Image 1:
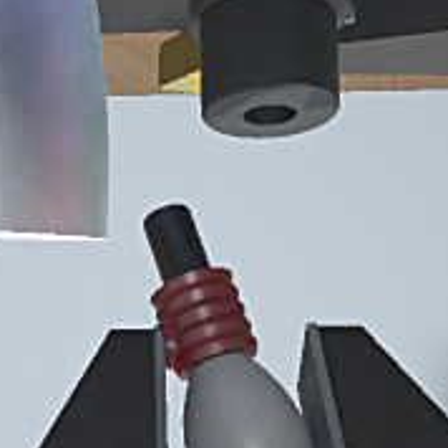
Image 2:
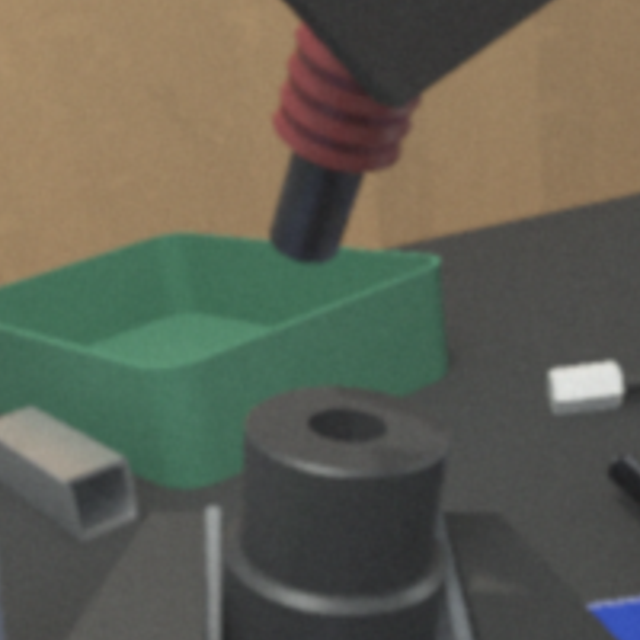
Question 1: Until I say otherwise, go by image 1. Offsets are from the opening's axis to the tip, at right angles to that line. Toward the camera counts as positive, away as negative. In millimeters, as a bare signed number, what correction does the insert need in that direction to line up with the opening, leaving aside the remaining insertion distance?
3.8
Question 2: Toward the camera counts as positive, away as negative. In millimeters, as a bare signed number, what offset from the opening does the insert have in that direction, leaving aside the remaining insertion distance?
-3.8
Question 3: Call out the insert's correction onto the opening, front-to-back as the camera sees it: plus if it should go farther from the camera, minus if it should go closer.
-3.8 mm
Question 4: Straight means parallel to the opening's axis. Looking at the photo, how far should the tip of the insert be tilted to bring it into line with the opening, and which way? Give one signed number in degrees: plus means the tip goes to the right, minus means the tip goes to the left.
17.6°
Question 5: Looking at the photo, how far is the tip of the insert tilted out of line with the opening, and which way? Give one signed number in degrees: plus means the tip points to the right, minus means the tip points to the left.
-17.6°
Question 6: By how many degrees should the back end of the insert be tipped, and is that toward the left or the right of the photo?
17.6°, toward the left.
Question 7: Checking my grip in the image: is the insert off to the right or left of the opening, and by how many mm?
Left, 13.8 mm
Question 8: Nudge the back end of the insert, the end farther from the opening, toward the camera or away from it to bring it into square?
Away from it
